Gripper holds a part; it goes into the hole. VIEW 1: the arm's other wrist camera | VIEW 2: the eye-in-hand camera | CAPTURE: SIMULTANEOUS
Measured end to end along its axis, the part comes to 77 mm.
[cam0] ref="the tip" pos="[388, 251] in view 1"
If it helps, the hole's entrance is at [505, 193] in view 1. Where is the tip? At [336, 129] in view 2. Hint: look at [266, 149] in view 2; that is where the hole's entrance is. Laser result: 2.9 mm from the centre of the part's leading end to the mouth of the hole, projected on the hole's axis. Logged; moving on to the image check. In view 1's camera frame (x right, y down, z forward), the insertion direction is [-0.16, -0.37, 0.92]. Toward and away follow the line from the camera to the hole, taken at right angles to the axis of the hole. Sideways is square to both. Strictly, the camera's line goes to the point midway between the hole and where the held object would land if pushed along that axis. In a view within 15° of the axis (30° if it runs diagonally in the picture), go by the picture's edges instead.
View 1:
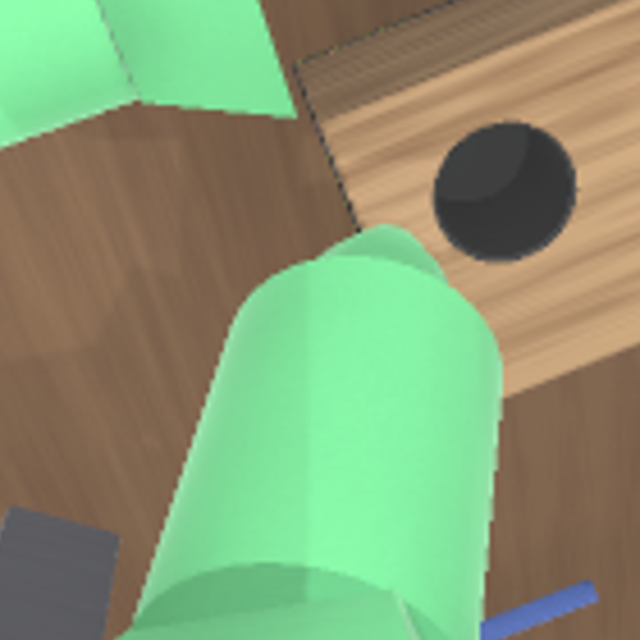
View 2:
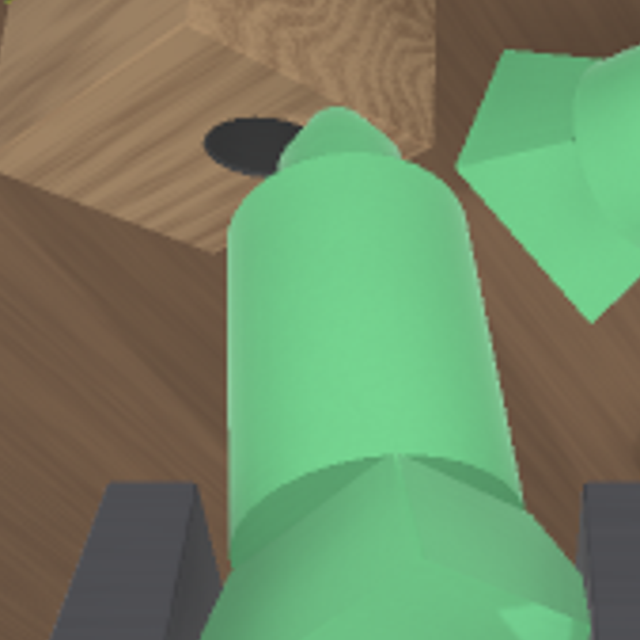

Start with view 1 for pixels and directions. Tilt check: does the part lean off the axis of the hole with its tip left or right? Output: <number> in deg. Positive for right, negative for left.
21

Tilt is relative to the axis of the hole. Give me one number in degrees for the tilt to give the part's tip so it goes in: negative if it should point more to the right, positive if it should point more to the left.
+21°

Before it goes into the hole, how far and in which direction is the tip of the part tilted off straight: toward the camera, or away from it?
5° toward the camera

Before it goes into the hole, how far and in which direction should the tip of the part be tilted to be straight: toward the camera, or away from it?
5° away from the camera

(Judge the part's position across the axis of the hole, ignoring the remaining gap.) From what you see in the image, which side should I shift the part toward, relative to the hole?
The right

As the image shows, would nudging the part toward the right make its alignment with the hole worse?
No
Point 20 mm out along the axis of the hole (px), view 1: [549, 253]
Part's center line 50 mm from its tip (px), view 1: [320, 578]
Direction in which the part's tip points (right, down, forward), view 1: [0.12, -0.59, 0.80]
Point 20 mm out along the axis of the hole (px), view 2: [254, 282]
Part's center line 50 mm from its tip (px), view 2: [370, 443]
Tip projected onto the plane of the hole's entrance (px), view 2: [337, 109]
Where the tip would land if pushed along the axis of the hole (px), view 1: [384, 243]
